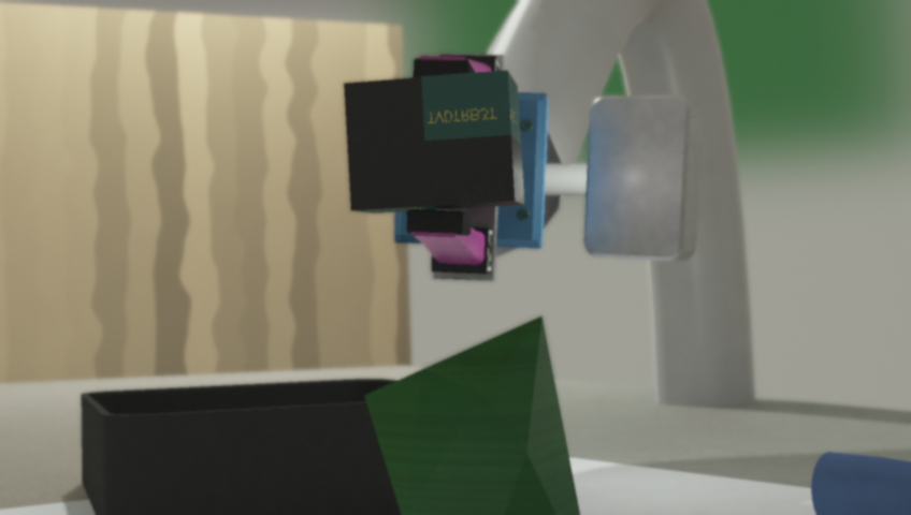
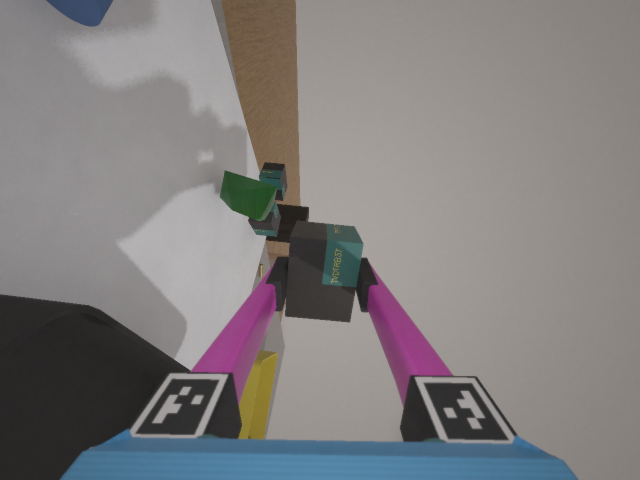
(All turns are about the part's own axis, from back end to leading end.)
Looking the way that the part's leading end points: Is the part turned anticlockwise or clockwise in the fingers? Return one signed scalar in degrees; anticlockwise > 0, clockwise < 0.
-6
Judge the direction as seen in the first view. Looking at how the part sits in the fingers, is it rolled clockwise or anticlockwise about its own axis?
Anticlockwise
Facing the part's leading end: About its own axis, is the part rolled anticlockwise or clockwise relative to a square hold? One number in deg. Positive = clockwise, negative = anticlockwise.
-6
